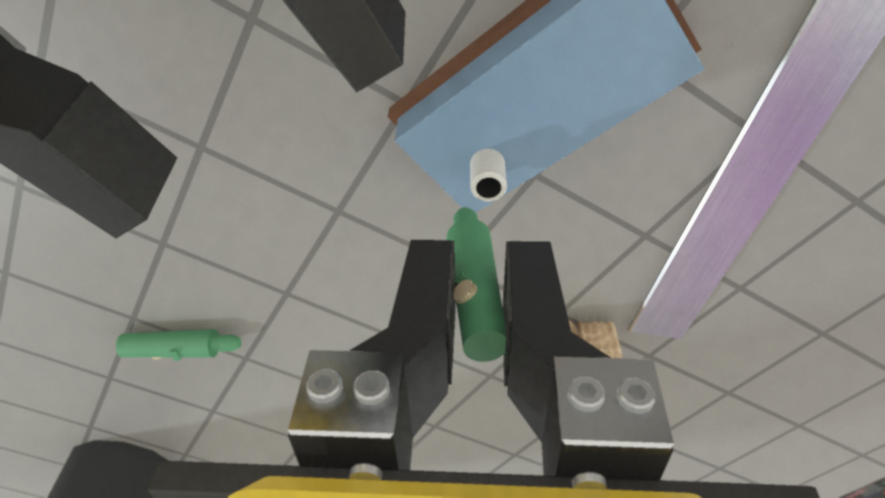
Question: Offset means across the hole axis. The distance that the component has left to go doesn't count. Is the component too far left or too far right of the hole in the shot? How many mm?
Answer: Left, 6.7 mm
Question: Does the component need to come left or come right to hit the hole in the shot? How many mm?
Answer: Right, 6.7 mm
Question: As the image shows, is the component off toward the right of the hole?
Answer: No
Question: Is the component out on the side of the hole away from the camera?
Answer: Yes
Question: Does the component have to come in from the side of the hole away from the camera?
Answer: Yes
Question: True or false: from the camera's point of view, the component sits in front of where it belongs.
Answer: False
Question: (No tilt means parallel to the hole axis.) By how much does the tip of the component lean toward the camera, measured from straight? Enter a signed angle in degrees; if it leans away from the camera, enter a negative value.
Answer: -2°
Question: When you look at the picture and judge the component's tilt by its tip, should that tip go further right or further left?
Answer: The tip should go further right.
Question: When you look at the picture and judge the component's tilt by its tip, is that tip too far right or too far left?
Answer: The tip is too far left.
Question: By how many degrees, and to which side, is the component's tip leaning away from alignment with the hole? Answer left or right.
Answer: 5 degrees, left
